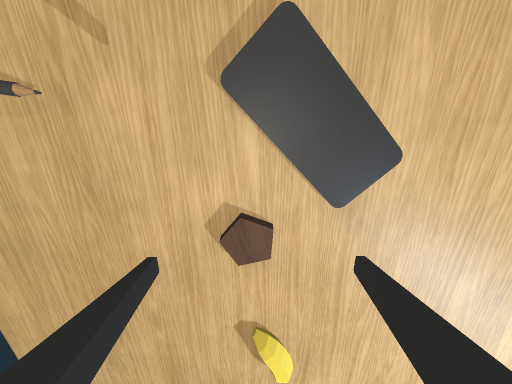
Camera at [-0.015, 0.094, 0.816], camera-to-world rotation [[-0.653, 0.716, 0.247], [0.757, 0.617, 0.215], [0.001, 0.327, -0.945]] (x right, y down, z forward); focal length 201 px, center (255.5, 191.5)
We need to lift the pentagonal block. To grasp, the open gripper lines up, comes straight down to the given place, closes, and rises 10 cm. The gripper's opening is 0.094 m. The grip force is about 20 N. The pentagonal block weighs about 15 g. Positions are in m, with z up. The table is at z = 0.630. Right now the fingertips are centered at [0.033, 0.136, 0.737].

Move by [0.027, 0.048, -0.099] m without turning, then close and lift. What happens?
A finger hits the pentagonal block on the way in.
